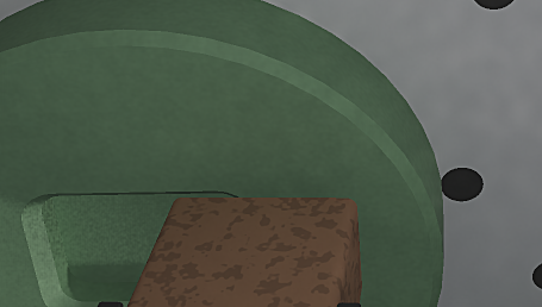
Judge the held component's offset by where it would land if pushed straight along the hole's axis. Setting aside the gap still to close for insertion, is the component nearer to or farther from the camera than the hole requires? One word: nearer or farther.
nearer
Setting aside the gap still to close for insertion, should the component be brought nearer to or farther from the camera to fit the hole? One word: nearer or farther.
farther
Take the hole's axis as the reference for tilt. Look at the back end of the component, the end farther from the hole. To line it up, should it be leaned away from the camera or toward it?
Away
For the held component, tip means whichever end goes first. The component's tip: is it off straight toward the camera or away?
Away, by 2°.
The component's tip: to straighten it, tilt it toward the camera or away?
Toward, by 2°.
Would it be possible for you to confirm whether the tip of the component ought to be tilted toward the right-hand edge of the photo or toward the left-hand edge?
It ought to be tilted toward the left-hand edge.
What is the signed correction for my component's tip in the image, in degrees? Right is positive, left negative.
-3°
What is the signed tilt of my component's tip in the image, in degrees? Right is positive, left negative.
3°
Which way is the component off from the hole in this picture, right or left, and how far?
Right, 13 mm
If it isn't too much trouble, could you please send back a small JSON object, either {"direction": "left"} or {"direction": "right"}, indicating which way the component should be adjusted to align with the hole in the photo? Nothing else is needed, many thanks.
{"direction": "left"}
